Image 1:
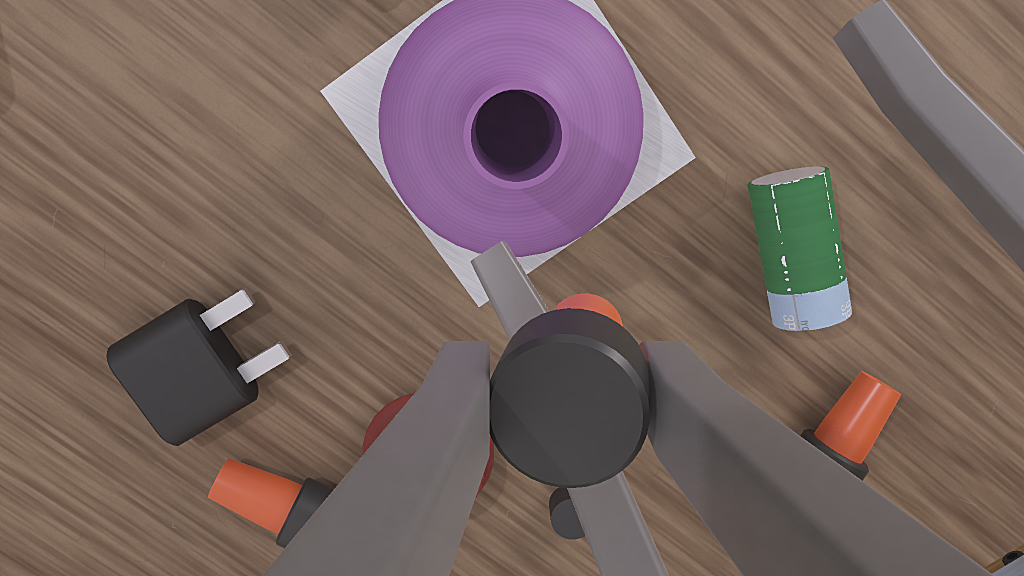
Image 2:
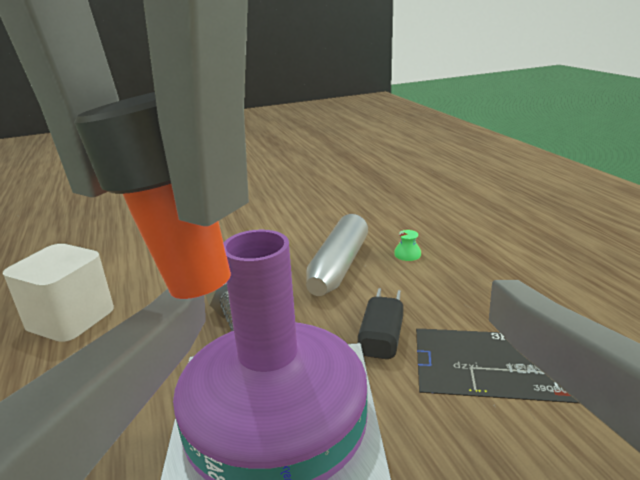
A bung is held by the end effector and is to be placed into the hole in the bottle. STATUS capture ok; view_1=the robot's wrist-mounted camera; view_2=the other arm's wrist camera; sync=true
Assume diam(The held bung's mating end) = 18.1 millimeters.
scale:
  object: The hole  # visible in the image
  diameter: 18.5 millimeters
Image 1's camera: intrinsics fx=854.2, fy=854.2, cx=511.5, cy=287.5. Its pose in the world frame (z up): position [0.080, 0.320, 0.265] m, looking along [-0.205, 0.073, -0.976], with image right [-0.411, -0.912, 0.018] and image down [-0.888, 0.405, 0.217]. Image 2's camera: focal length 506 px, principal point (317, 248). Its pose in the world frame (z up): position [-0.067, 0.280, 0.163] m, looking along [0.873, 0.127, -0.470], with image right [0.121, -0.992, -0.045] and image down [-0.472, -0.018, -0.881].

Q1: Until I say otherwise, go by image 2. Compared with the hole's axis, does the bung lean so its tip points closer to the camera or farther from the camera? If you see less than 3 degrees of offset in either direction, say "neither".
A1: closer

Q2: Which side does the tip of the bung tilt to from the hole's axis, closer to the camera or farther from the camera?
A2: closer

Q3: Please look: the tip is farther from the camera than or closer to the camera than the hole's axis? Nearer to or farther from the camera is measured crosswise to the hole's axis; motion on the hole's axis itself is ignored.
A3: closer
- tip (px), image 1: (585, 329)
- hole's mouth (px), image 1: (516, 136)
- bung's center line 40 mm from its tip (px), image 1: (567, 406)
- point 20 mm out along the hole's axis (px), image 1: (519, 140)
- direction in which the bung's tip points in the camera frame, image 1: [0.15, -0.25, 0.96]
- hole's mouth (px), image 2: (255, 244)
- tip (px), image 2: (200, 282)
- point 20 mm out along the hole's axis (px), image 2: (248, 185)
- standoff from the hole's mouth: 0.0106 m
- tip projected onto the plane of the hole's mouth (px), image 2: (206, 318)
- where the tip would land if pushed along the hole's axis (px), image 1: (580, 316)
